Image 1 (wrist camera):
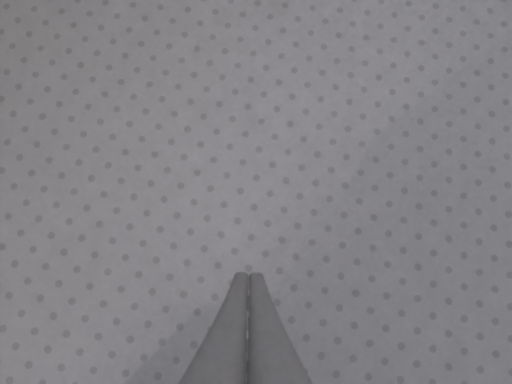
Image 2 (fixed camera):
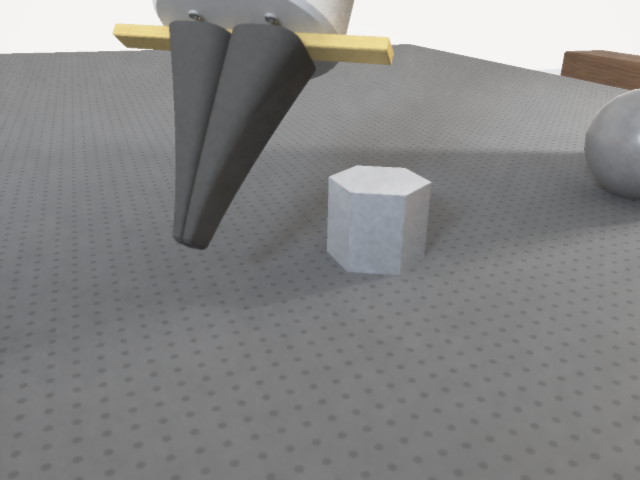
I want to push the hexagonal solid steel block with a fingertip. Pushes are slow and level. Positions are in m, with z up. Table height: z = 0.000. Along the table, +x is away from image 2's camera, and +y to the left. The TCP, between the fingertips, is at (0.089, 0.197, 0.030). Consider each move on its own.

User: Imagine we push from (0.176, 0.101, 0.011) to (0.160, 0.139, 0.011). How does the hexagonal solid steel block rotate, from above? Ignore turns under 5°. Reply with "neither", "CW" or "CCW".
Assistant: CCW

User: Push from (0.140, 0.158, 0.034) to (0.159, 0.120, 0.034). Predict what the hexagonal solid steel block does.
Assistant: It slides, and turns clockwise by about 50° (seen from above).

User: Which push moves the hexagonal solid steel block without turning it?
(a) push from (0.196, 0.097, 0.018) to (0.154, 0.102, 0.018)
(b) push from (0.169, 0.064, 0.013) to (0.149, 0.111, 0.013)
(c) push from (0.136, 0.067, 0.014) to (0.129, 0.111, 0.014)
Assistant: (b)

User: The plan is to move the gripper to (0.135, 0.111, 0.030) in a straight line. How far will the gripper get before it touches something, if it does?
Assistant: About 0.056 m

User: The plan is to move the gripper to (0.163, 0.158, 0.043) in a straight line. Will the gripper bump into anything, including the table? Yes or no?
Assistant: No

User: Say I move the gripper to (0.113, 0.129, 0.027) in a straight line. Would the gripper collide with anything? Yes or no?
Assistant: Yes
